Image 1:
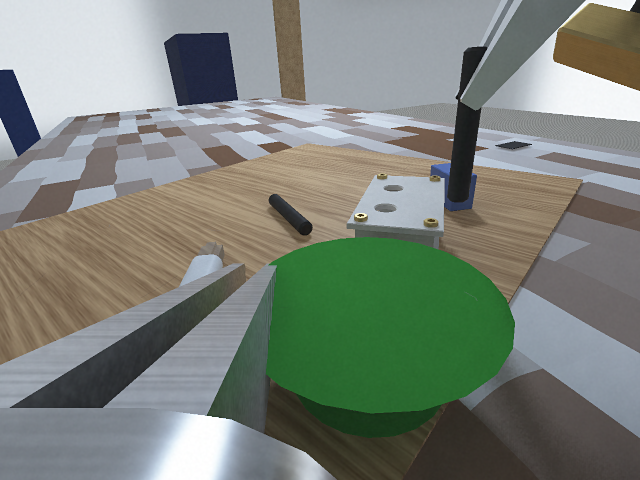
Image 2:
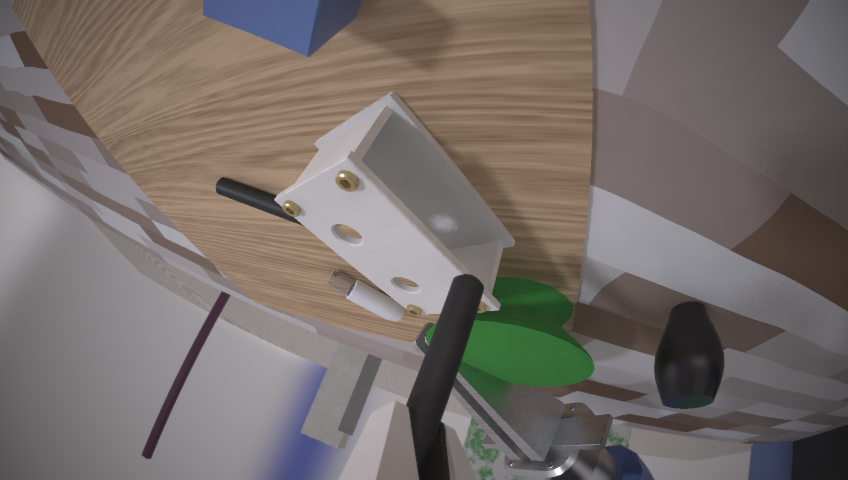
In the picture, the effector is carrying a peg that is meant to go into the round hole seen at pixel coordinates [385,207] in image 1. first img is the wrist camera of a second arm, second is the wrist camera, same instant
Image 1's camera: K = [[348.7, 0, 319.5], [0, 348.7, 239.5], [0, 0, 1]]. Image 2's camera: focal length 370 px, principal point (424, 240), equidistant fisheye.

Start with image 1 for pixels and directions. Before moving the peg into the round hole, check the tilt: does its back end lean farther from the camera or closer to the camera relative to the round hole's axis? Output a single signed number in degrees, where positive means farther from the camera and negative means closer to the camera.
2

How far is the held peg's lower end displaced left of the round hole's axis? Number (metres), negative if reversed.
-0.0329
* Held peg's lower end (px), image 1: (457, 200)
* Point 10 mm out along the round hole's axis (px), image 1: (386, 188)
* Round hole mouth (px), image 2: (405, 285)
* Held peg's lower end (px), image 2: (469, 280)
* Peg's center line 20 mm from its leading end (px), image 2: (449, 341)
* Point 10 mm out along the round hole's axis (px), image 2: (396, 309)
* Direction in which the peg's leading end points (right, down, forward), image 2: [0.33, -0.76, 0.56]
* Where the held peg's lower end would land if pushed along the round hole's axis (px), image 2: (473, 268)
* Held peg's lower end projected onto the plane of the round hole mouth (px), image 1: (456, 208)

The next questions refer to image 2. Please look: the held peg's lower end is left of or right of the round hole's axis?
Right

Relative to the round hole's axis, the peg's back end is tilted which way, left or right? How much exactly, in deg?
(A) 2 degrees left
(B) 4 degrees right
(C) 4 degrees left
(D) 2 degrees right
A

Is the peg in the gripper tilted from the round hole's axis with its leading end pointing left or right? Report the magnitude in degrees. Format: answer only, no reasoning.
2 degrees right
